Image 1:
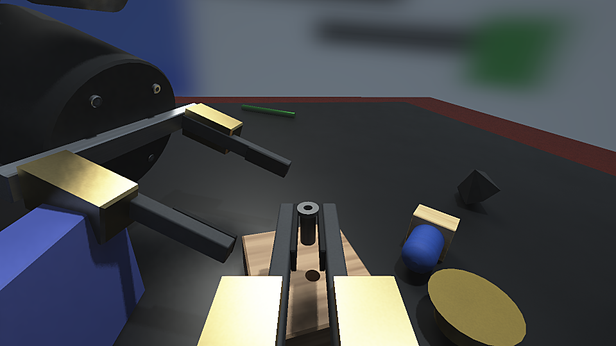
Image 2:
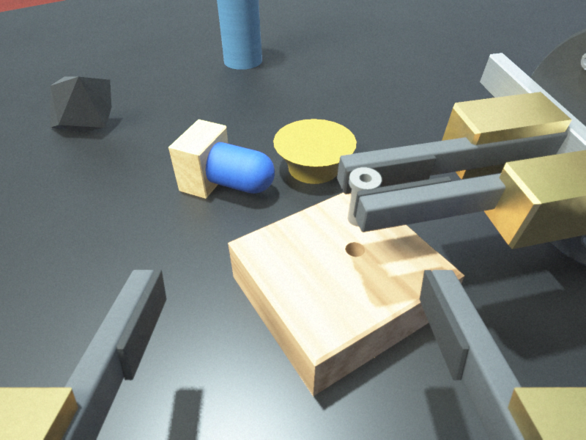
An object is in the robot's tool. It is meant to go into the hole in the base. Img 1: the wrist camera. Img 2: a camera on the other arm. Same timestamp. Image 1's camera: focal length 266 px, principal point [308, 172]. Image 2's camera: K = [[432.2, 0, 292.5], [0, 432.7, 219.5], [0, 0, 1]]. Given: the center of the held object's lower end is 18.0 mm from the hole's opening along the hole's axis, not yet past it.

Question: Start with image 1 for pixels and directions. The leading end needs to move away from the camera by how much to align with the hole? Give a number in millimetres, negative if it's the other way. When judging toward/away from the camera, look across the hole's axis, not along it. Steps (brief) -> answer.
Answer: Image 1: leading end at [307, 240], hole at [312, 275]
Image 2: leading end at [357, 218], hole at [355, 249]
Let g be the gap along the axis, d the offset away from image 1's camera, and s the offset to the right in image 1
s ≈ -3.6 mm
In image 1 it looks 13.4 mm out along the axis: 0.67 g + 0.74 d + 0.02 s = 13.4
In image 2 it looks 9.2 mm out along the axis: 0.67 g - 0.26 d + 0.69 s = 9.2
Solving: g = 18.1 mm, d = 1.8 mm
So: -1.8
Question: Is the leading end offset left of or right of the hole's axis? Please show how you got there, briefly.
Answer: Leading end at [307, 240], hole at [312, 275]
Gap along the axis ≈ 18.0 mm
Pushed straight in, it lands at [305, 271]
Its miss has a component of 8.0 px left
Scale that way ≈ 2.23 px/mm
Offset = 8.0 / 2.23 = 3.6 mm
So: left
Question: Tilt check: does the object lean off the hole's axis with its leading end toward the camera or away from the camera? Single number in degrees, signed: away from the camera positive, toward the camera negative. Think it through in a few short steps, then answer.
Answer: Leading end at [307, 240]
10 mm back along its center line: [307, 221]
If it were straight, that would be at [309, 221]
The difference has a component of 0.1 px toward the camera
At about 1.52 px/mm, that's 0.1 / 1.52 = 0.1 mm
Its top leans asin(0.1 / 10) = 1° that way, so its leading end points away from the camera
So: 1
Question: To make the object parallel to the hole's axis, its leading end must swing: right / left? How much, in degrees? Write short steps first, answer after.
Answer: Leading end at [307, 240]
10 mm back along its center line: [307, 221]
If it were straight, that would be at [309, 221]
The difference has a component of 1.8 px left
At about 2.48 px/mm, that's 1.8 / 2.48 = 0.7 mm
Its top leans asin(0.7 / 10) = 4° that way, so its leading end points right
So: 4° left
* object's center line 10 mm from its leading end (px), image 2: [362, 195]
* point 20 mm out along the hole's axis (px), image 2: [361, 205]
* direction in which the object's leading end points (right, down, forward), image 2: [-0.02, 0.67, 0.75]
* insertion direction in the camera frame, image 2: [0.00, 0.72, 0.70]
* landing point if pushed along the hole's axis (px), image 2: [352, 257]
